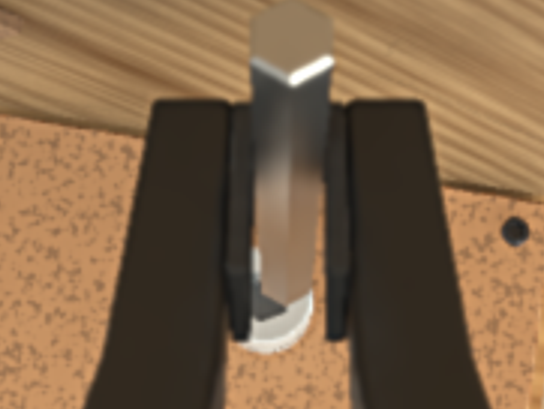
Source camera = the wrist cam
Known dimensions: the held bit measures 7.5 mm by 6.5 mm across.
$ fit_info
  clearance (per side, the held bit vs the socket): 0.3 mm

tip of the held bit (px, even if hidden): (286, 279)
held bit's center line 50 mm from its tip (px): (288, 159)
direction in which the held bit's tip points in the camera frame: [-0.01, 0.31, 0.95]

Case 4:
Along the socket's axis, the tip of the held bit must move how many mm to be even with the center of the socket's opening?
Hard to tell when looking along the axis: probably 10 to 32 mm. A look from the side would settle it.
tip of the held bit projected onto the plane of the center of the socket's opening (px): (287, 302)
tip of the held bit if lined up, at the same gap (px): (261, 270)

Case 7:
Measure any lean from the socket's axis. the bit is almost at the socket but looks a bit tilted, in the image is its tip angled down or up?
its tip is angled down.

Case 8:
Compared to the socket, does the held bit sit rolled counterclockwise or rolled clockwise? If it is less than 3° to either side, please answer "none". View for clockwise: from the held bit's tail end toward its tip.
counterclockwise

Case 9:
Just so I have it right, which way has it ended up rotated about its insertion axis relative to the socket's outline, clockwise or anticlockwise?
Anticlockwise

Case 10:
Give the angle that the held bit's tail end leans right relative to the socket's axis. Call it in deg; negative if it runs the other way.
0.6

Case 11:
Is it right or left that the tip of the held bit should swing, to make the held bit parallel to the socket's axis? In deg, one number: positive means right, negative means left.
0.6

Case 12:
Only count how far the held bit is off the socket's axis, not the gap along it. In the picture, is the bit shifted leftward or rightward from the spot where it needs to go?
It's shifted rightward.

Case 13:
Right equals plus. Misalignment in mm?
3.2 mm
